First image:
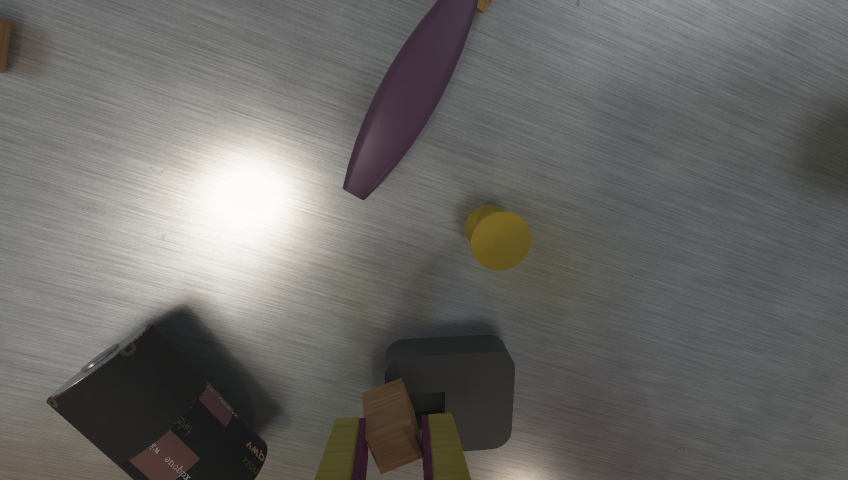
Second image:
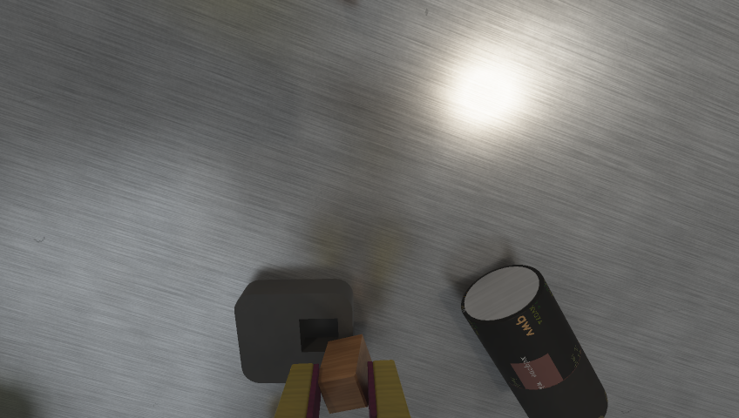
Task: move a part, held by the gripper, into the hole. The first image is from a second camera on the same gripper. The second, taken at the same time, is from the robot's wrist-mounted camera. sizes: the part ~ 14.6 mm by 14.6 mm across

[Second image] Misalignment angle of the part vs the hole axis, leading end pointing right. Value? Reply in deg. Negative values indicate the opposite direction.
5.5

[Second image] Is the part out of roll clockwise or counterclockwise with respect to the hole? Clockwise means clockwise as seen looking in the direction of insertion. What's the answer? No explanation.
Counterclockwise

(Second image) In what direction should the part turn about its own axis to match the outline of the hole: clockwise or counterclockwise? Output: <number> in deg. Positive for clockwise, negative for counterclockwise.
16.5

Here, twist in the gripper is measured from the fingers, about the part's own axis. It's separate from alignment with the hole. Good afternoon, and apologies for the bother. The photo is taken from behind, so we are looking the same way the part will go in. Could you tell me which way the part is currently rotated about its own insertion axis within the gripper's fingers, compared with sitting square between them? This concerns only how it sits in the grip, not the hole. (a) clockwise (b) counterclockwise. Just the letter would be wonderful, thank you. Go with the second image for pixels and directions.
b

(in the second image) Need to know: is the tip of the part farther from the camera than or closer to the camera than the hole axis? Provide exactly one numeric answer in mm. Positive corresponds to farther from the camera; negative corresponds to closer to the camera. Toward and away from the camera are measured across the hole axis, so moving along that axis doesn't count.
5

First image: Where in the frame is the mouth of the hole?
(423, 411)

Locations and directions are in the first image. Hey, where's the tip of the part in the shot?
(388, 400)

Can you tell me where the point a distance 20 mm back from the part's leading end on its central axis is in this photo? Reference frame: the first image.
(394, 441)

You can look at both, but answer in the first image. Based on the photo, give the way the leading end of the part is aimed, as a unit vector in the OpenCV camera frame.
[-0.18, -0.28, 0.94]

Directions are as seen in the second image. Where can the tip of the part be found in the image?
(350, 351)

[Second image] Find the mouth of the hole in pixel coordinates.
(319, 335)

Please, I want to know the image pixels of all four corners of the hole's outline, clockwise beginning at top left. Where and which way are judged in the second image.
(298, 319), (337, 318), (339, 351), (301, 352)

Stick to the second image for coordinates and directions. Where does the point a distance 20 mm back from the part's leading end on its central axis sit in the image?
(343, 387)

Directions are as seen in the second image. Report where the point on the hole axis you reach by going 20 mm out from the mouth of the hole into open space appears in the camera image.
(312, 369)

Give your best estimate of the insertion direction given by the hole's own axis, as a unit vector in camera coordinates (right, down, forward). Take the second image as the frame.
[-0.01, -0.28, 0.96]

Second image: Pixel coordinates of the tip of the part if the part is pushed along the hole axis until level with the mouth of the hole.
(351, 349)

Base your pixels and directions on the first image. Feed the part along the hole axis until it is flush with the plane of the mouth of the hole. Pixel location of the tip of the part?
(388, 397)
